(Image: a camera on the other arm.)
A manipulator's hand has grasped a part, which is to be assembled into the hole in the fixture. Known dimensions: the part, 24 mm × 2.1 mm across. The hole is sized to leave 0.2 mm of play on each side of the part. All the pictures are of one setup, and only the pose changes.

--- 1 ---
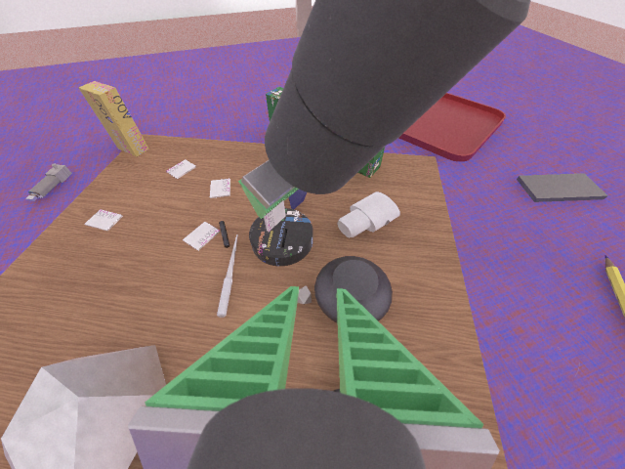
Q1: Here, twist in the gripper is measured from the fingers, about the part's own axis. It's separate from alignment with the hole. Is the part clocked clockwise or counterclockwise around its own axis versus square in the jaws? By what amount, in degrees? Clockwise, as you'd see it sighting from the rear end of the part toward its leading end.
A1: 0°
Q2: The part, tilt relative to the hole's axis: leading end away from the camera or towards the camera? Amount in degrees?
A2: Away, 2°
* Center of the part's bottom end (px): x=276, y=223
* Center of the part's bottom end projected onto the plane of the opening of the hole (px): x=279, y=240
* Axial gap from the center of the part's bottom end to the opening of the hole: 26 mm

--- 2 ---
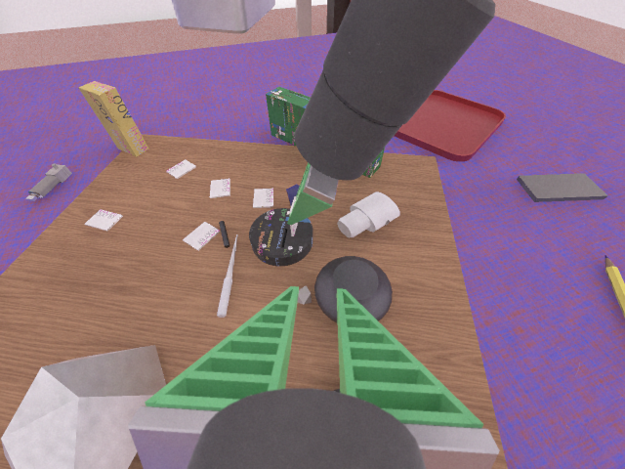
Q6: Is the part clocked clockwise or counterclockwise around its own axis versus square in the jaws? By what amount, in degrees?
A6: 0°
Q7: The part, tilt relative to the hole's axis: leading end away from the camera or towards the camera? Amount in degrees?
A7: Towards, 2°
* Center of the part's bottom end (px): x=295, y=227
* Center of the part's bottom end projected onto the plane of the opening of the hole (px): x=295, y=230
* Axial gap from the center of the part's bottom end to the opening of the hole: 5 mm

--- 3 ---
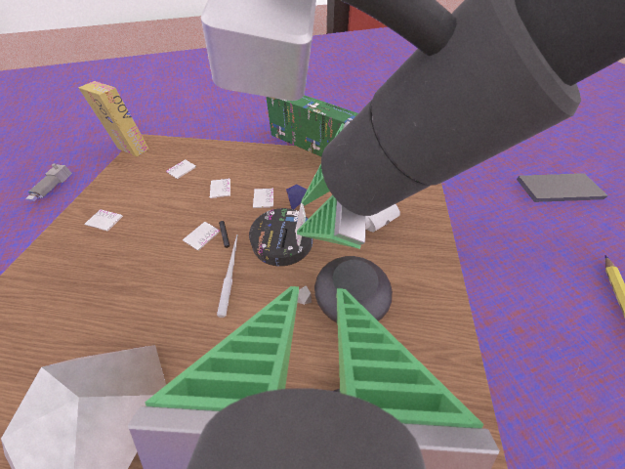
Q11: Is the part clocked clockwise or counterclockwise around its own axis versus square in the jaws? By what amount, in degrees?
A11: Counterclockwise, 8°
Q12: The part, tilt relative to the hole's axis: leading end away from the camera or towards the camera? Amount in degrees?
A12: Towards, 15°
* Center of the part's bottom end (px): x=297, y=238
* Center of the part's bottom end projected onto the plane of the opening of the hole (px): x=297, y=243
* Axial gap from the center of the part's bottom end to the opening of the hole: 9 mm

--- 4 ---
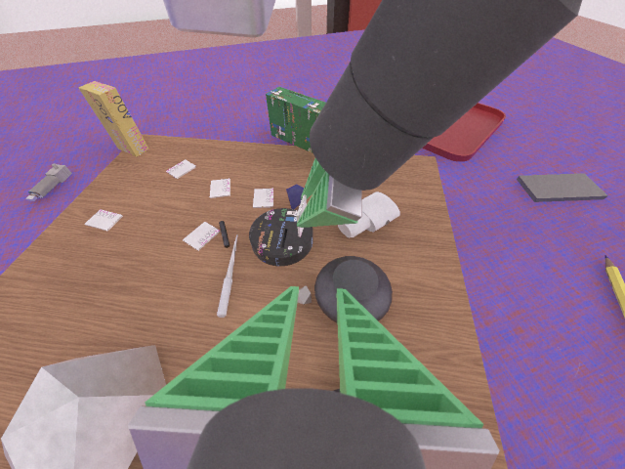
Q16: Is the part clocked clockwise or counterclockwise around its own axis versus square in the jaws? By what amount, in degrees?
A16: Clockwise, 8°
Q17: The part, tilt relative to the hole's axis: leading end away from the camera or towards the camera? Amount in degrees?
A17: Away, 4°
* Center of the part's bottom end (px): x=302, y=226
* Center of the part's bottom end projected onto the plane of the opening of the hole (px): x=303, y=239
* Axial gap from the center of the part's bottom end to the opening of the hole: 19 mm

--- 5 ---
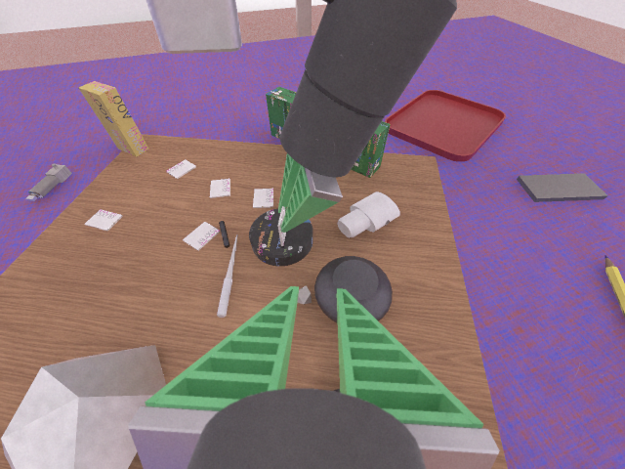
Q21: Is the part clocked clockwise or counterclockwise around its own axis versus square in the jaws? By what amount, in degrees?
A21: Clockwise, 16°
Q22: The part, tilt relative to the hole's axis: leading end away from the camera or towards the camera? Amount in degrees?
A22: 0°
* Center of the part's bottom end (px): x=284, y=236
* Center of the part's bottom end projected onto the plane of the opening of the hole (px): x=284, y=238
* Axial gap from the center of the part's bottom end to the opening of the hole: 2 mm

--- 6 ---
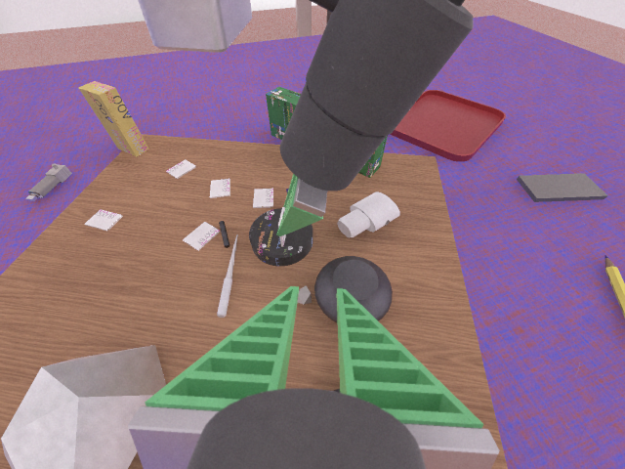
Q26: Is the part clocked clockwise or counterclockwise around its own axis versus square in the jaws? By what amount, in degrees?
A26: 0°
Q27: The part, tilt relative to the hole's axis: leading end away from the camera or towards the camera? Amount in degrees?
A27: 0°
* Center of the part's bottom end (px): x=284, y=237
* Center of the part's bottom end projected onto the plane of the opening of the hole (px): x=284, y=238
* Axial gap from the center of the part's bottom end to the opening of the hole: 1 mm

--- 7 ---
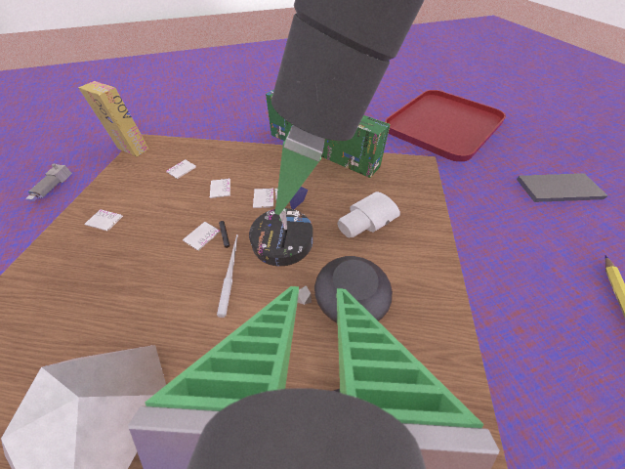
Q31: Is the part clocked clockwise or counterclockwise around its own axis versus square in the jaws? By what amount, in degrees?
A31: Counterclockwise, 28°
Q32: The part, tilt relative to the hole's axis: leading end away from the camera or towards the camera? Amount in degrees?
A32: Away, 13°
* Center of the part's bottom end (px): x=282, y=218
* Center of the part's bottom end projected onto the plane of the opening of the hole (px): x=284, y=238
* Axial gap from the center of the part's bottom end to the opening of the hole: 29 mm

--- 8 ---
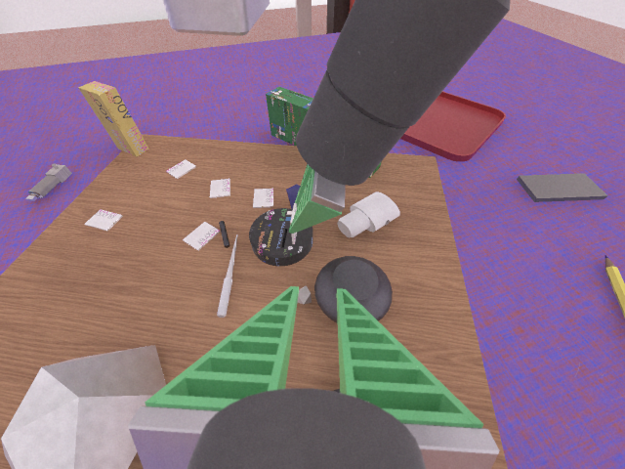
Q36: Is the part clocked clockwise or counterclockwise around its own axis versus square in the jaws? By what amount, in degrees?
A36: 0°
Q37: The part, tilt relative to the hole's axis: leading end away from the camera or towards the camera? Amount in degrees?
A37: 0°
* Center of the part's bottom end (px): x=295, y=234
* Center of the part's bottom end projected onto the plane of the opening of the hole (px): x=295, y=239
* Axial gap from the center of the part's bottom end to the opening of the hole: 8 mm
